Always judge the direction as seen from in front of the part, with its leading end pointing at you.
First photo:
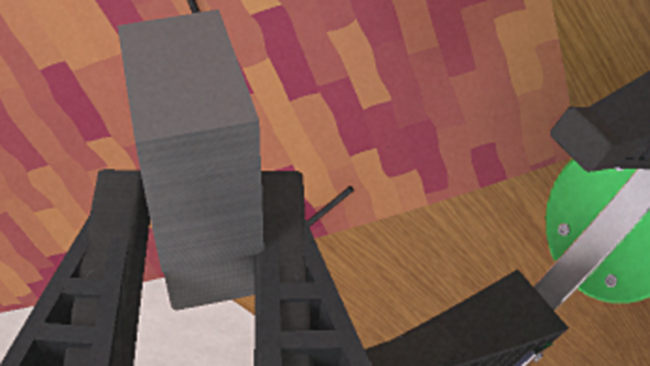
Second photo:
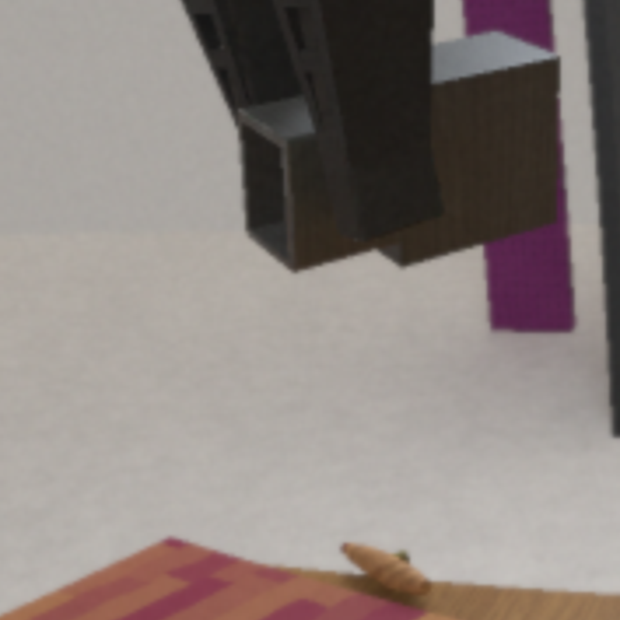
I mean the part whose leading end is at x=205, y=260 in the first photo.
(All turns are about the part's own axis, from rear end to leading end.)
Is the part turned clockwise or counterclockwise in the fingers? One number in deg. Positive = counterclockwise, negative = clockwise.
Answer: -14
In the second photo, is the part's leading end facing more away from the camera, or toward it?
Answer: toward
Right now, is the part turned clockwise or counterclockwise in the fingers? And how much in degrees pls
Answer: clockwise, 14 degrees
